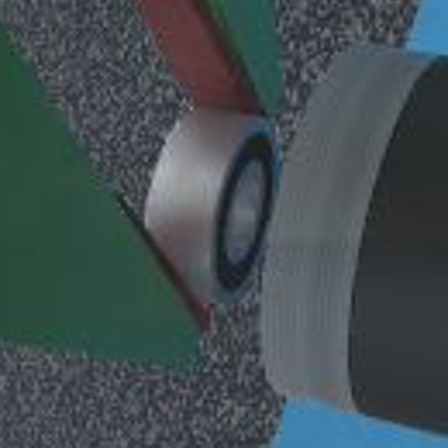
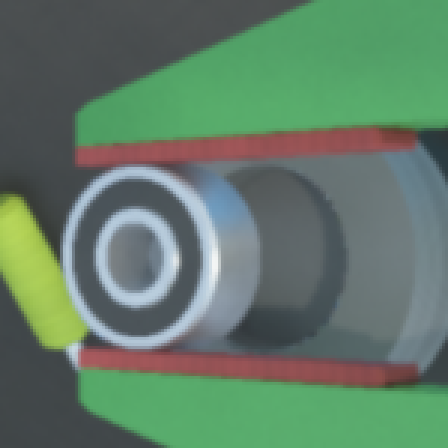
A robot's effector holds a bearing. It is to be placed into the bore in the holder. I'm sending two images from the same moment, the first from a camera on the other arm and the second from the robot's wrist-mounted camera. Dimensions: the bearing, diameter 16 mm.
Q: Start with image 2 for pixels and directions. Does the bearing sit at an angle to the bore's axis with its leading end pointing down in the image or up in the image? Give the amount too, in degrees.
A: Up, 1 degree
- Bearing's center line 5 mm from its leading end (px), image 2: (140, 257)
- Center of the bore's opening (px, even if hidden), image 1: (326, 220)
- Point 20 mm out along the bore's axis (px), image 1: (99, 174)
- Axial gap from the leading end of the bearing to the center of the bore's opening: 7.5 mm
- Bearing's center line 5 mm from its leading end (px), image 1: (189, 201)
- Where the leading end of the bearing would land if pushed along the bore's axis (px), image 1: (332, 230)
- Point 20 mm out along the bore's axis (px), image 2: (104, 259)
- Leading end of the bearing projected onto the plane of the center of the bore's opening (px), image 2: (233, 256)
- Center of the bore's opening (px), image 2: (258, 257)
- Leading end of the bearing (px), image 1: (245, 212)
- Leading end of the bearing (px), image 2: (178, 256)
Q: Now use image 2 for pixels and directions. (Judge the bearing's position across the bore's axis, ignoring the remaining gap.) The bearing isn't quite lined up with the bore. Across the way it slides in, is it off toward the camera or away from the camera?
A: away
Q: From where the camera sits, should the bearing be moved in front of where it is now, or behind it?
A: in front
